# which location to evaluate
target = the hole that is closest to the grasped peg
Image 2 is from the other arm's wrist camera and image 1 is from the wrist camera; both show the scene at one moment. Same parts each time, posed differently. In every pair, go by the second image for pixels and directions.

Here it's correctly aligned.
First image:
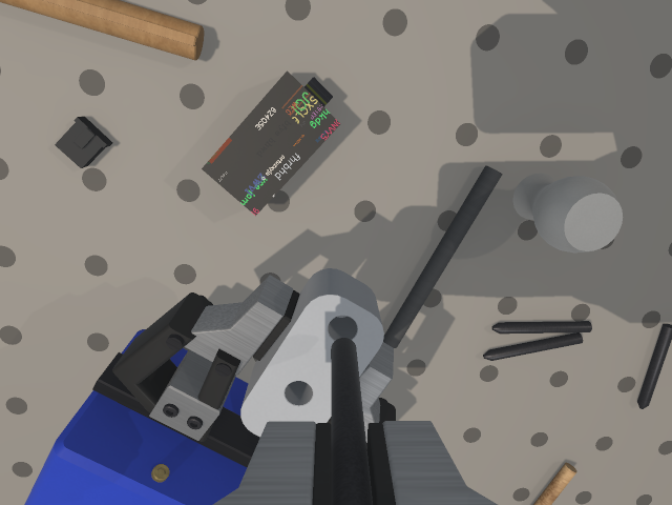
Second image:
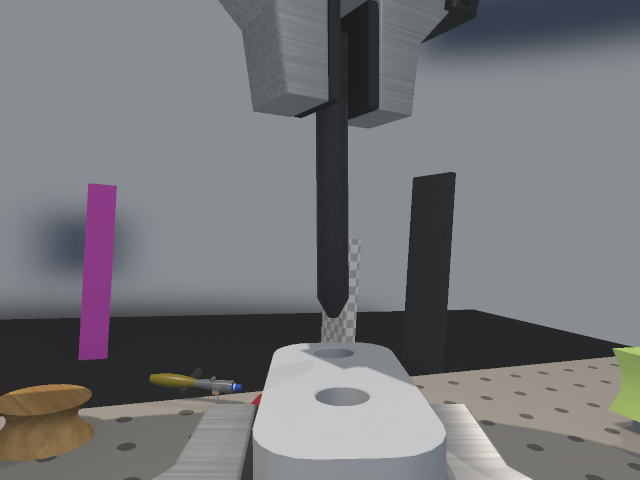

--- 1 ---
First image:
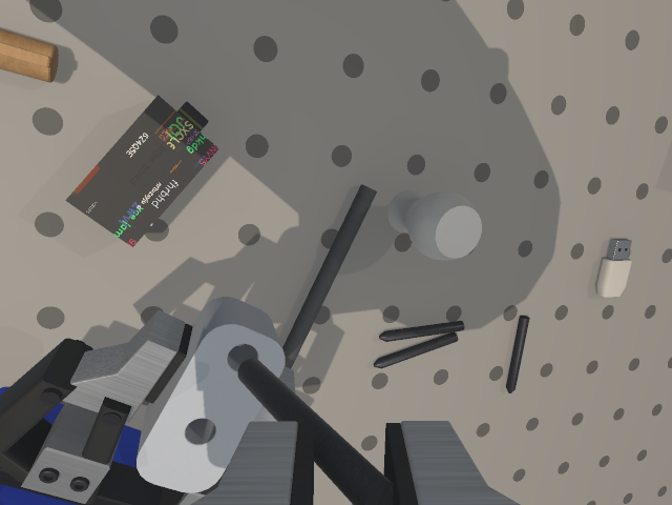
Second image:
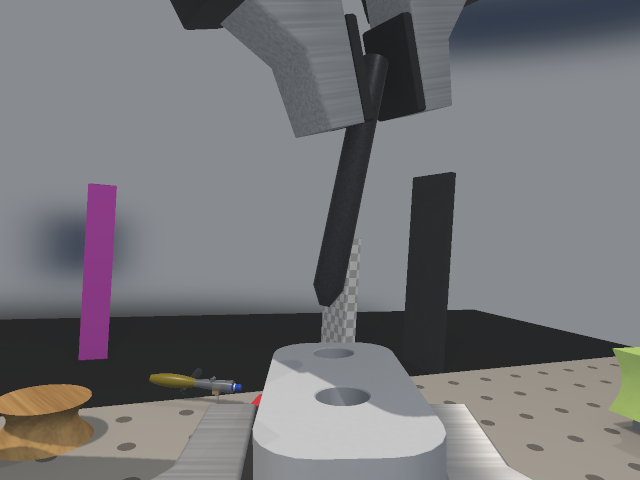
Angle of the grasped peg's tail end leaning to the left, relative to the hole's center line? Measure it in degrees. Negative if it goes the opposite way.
-12

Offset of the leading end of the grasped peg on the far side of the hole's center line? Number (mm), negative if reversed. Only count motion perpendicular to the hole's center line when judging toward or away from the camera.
1.9

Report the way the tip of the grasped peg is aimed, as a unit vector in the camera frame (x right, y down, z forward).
[-0.20, 0.96, -0.17]

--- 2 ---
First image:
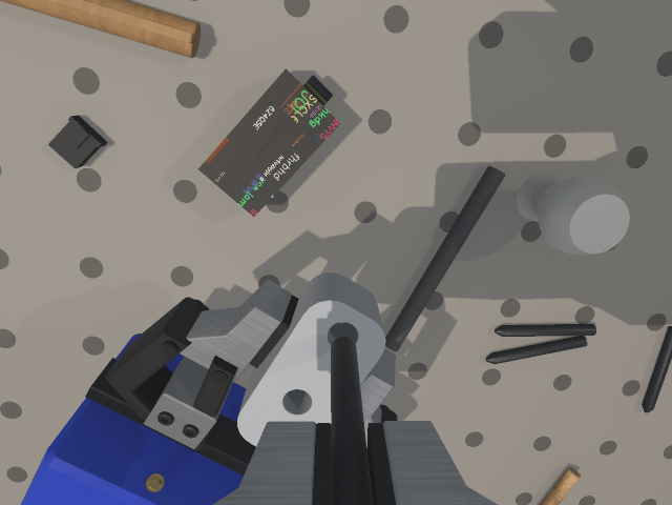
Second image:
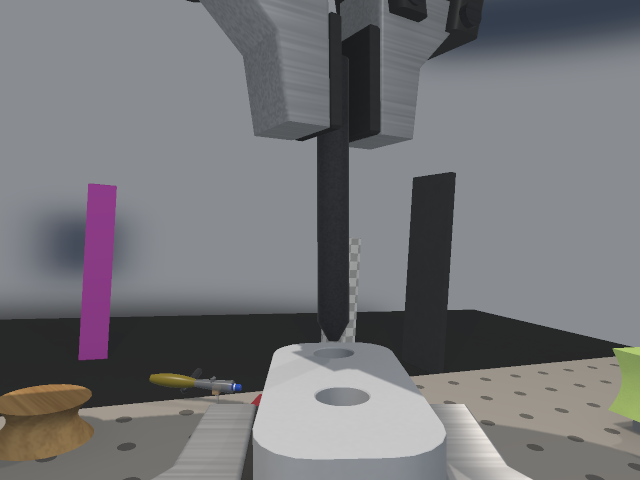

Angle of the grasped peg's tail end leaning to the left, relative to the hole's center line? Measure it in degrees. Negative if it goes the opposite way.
0

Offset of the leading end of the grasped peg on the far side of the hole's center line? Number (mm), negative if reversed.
0.0

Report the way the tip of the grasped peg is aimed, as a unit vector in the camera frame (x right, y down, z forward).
[0.00, 1.00, 0.03]

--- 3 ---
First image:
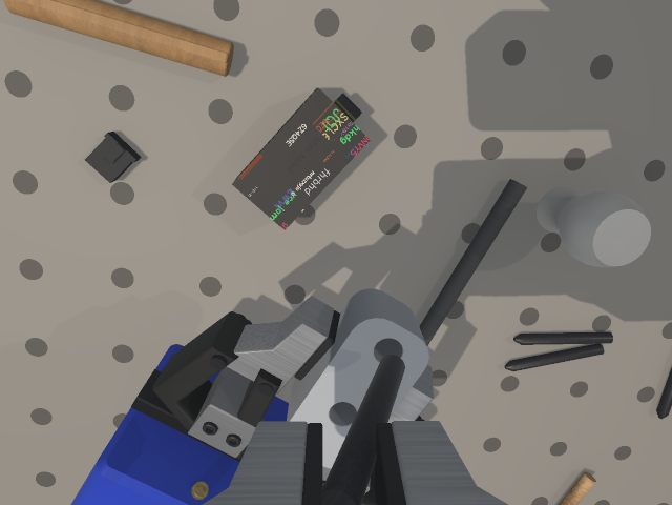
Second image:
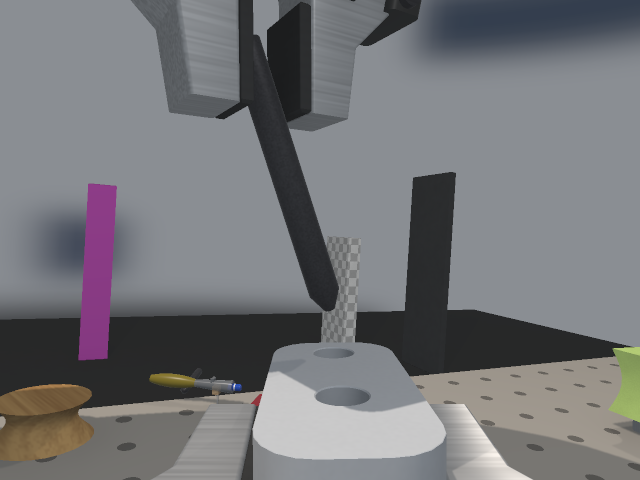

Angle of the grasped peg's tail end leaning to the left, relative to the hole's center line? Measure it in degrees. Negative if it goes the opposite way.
17

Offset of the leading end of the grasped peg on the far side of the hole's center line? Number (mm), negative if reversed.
1.9

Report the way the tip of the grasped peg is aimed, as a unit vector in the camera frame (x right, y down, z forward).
[0.30, 0.95, 0.08]

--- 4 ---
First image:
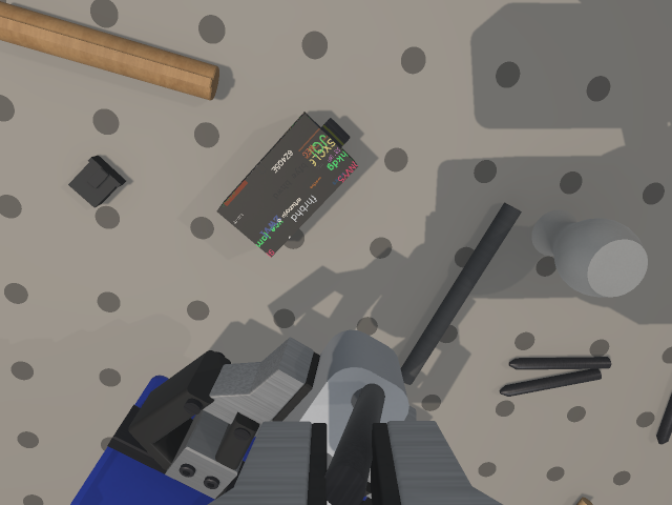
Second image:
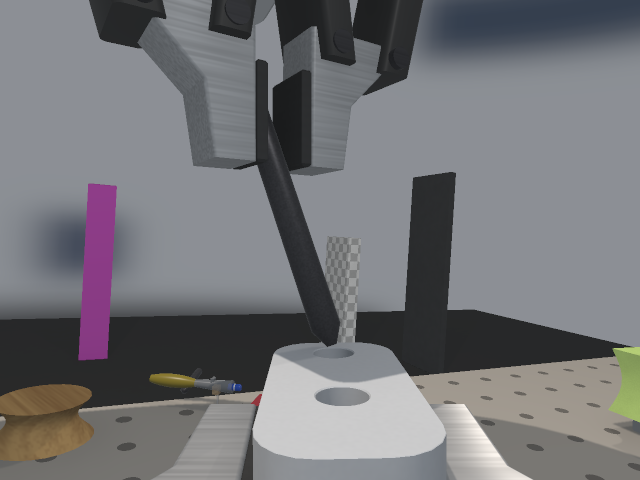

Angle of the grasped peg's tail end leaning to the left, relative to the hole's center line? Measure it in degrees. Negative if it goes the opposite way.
18

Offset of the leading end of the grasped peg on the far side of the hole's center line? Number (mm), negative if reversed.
3.2

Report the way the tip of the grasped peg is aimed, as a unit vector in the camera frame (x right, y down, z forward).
[0.32, 0.93, -0.17]

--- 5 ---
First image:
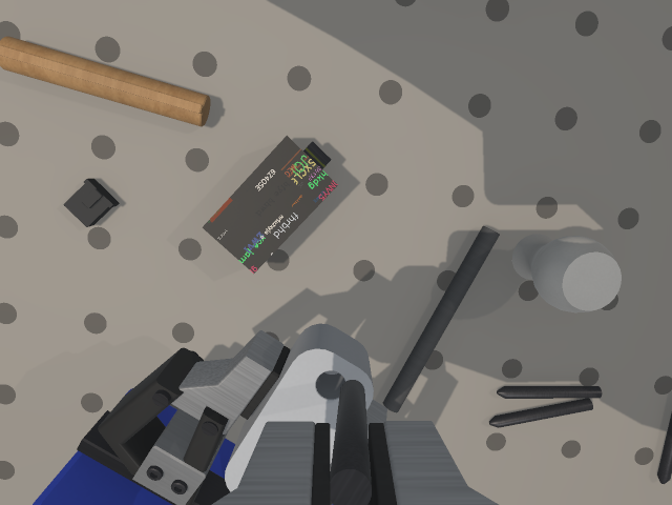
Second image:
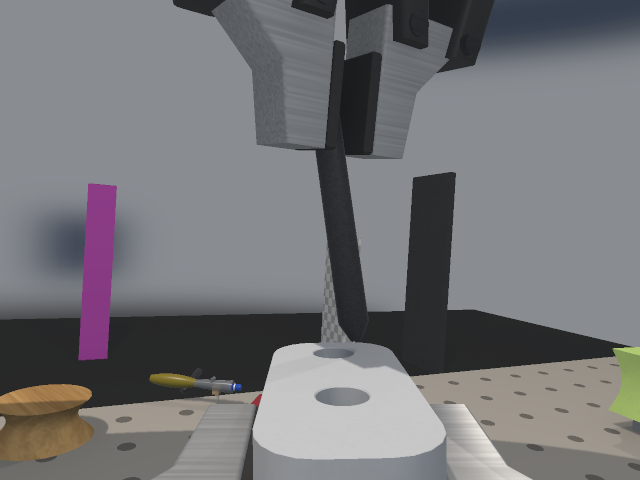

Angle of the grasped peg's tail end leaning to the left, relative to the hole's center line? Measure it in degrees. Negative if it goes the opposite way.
7

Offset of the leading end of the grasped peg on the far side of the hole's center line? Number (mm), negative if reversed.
3.1

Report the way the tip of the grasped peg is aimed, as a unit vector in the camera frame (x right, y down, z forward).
[0.13, 0.99, -0.11]
